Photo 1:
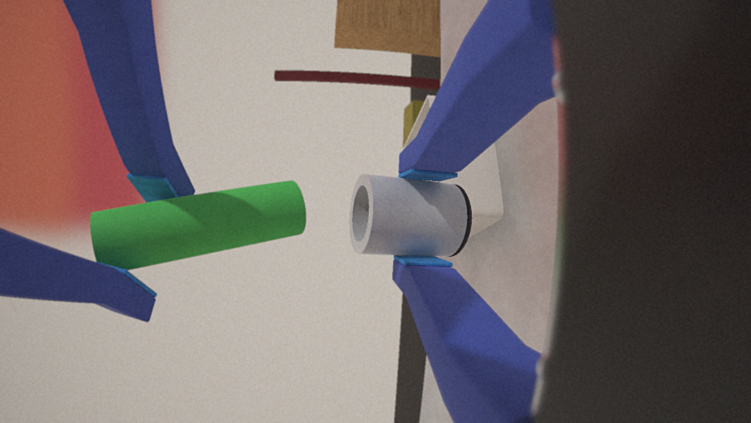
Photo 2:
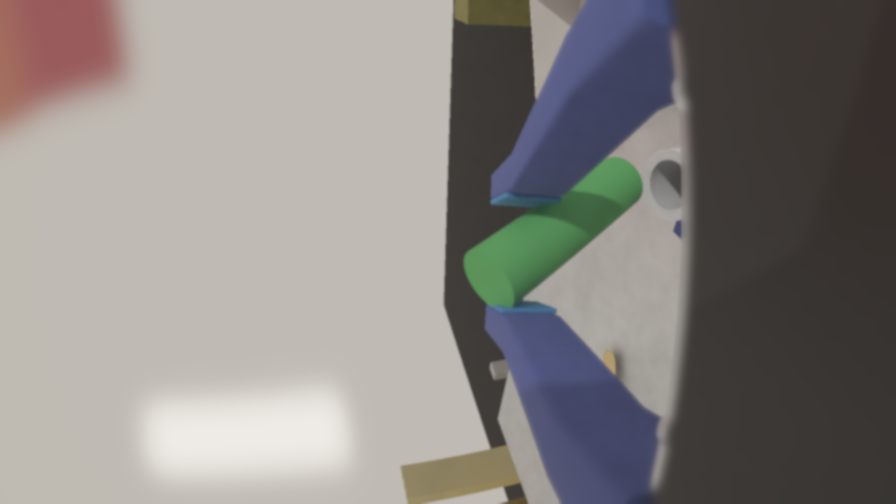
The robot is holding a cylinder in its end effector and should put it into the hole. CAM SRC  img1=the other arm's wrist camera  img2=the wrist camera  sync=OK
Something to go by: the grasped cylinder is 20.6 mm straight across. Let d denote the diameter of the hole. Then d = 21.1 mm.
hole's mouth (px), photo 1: (360, 213)
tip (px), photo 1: (294, 207)
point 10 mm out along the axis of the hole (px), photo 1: (333, 211)
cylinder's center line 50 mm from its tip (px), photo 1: (161, 231)
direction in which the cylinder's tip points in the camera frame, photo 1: [0.81, -0.16, 0.56]
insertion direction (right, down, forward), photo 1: [0.94, 0.07, 0.33]
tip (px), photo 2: (620, 181)
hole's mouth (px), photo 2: (668, 185)
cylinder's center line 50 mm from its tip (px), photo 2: (539, 243)
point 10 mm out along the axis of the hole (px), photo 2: (654, 186)
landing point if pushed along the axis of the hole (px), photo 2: (657, 177)
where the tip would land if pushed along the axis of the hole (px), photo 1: (355, 212)
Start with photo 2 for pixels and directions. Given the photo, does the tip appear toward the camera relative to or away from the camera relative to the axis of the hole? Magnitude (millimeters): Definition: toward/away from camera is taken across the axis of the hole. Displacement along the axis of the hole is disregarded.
away, 6 mm
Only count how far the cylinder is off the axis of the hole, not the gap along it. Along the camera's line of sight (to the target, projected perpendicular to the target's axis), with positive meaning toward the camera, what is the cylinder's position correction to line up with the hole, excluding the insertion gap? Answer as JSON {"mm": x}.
{"mm": 6}
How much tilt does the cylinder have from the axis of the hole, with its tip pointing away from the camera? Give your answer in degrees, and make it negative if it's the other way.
8
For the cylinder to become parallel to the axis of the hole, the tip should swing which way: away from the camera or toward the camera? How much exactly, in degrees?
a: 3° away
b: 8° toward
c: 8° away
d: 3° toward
b
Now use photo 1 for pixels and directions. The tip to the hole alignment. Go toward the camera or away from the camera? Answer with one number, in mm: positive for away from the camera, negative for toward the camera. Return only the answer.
-7
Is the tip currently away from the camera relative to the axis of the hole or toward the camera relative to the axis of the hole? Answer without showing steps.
away
